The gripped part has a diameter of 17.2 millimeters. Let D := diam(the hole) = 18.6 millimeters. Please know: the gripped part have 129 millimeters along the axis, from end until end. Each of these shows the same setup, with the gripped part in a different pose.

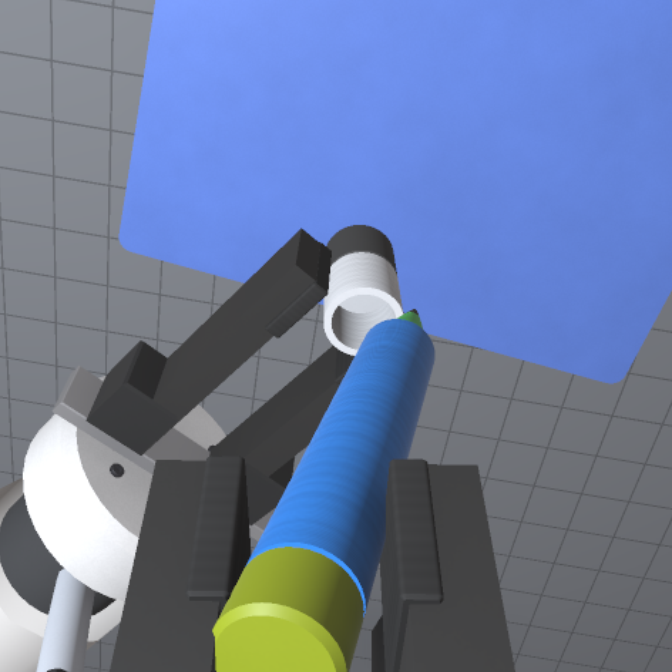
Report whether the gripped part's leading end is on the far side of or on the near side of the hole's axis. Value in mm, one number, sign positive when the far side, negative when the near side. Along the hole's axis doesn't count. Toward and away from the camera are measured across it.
-8.7

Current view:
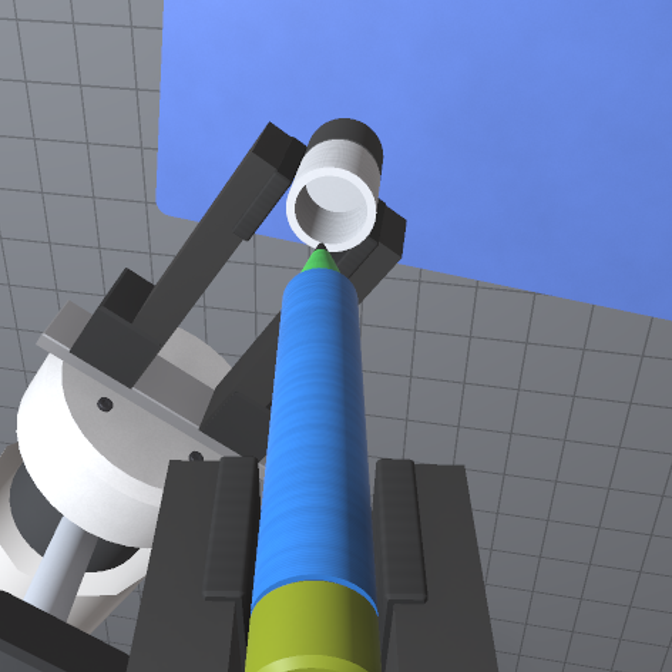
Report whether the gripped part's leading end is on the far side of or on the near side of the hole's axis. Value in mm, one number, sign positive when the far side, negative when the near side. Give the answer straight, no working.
9.7

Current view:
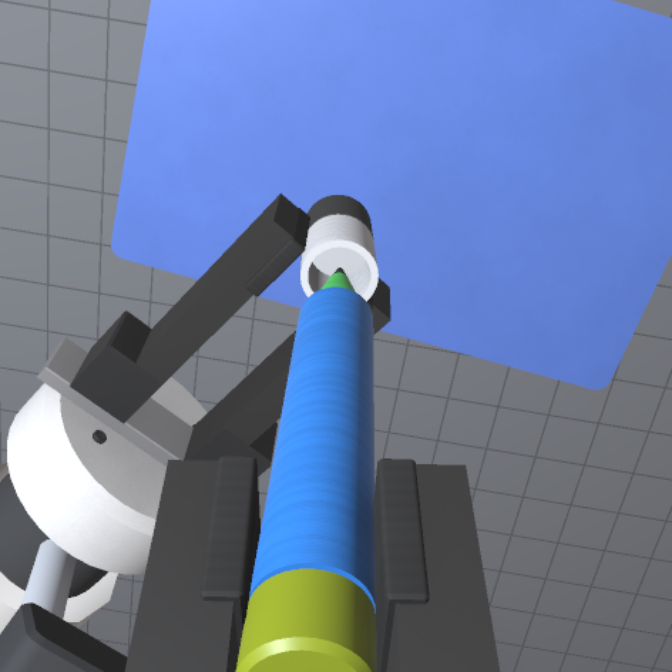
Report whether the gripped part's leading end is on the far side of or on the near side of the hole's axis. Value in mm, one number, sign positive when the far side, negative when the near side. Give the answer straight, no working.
-11.6

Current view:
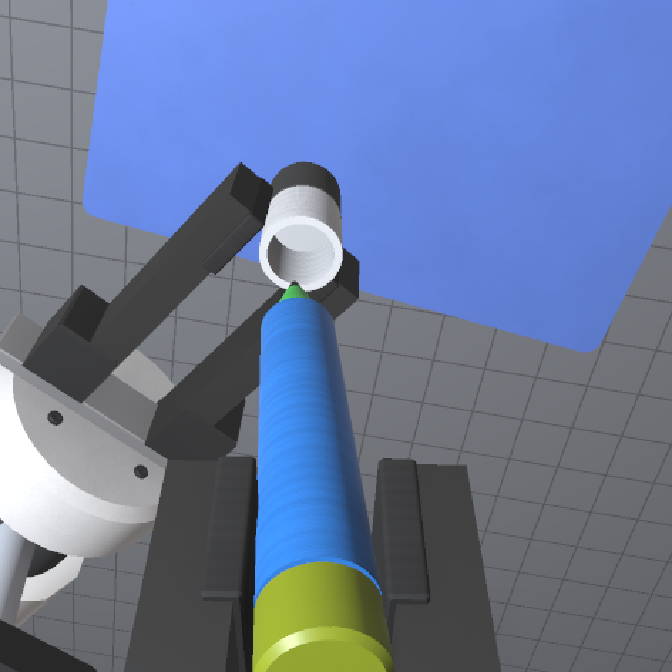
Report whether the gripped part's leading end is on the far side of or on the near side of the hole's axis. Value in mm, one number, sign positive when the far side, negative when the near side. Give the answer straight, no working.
3.3

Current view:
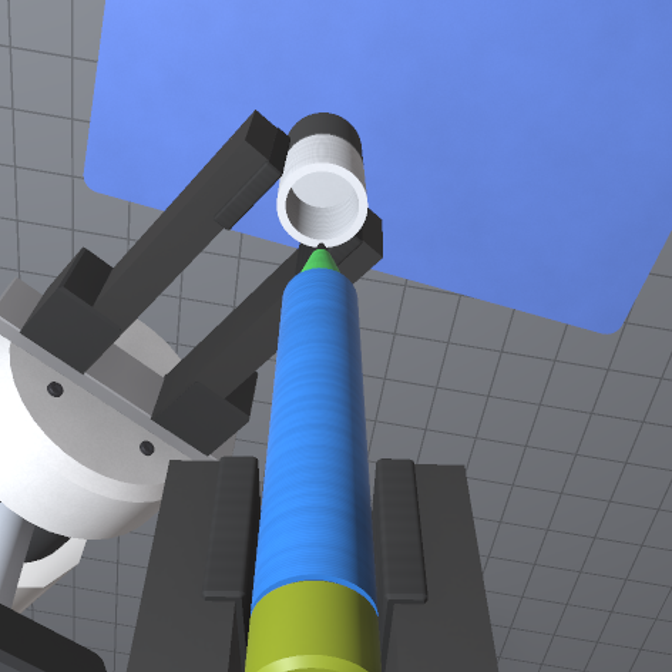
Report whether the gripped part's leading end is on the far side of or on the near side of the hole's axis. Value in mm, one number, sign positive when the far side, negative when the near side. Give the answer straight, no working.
10.8

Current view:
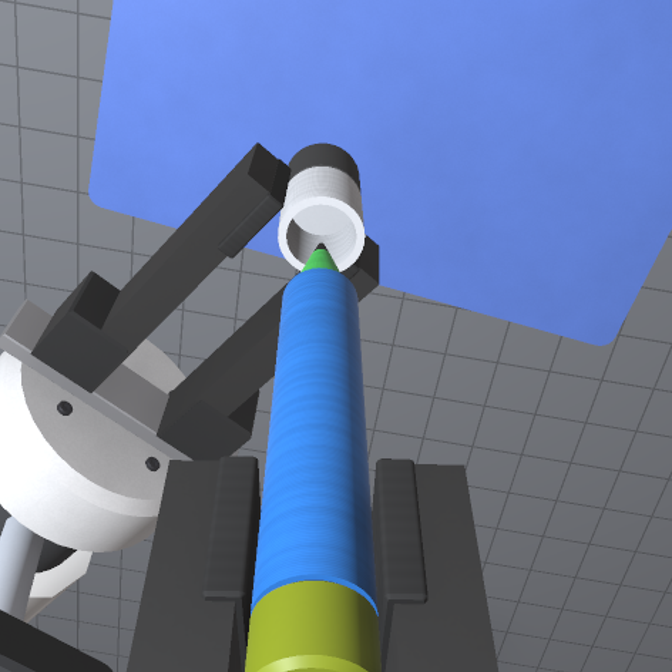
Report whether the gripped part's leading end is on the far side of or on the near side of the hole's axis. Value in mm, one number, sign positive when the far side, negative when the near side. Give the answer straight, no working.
0.0

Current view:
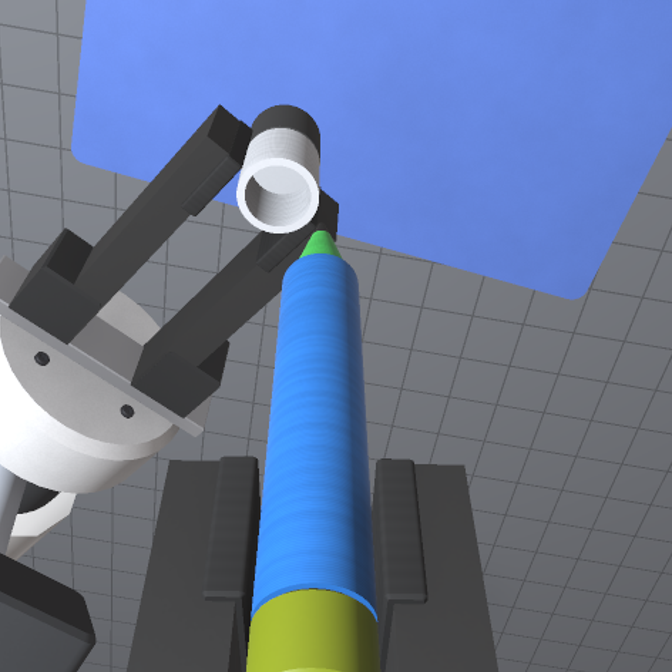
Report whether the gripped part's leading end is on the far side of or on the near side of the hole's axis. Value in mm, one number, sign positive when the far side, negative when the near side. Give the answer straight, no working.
-3.0

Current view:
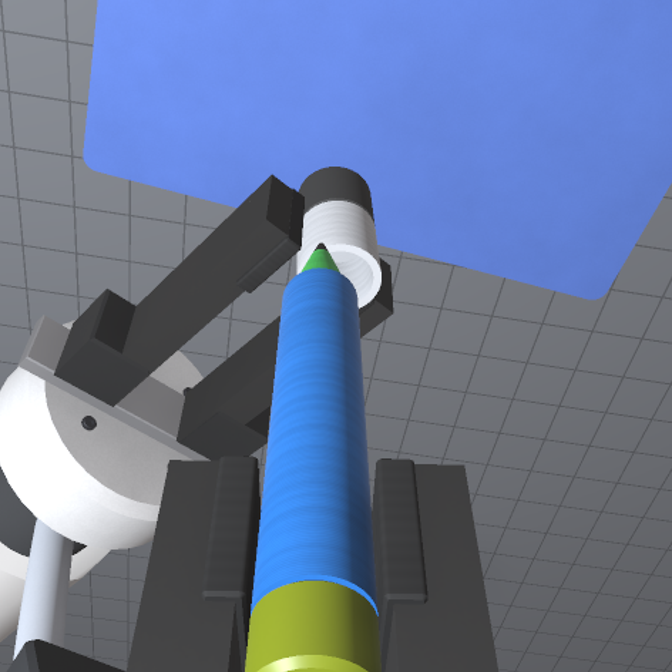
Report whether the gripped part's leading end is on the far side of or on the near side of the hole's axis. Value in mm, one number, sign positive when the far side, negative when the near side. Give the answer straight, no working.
-13.0
